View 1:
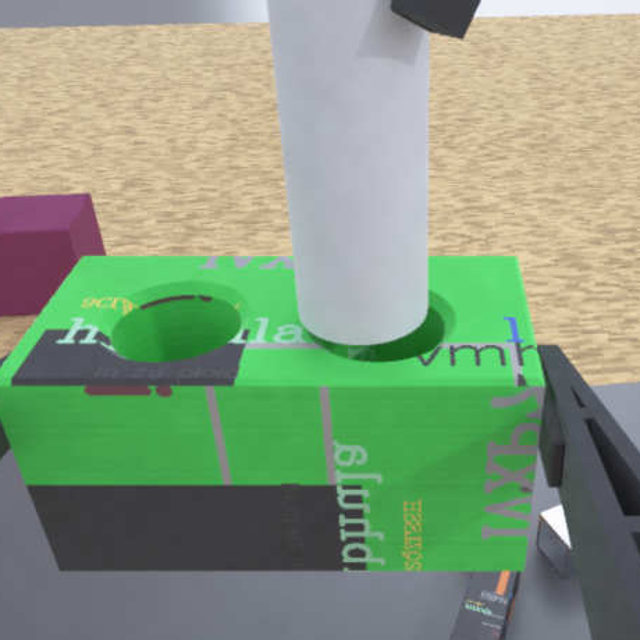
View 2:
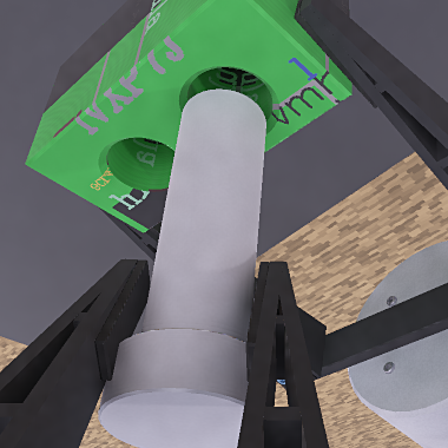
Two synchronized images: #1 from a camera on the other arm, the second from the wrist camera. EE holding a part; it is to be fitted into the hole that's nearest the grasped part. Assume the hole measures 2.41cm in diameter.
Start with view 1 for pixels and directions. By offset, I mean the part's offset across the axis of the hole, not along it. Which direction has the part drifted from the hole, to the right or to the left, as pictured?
It has drifted to the left.

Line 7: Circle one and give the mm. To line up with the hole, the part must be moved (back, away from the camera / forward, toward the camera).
Back, away from the camera, 1.0 mm

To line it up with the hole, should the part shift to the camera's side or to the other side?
the other side
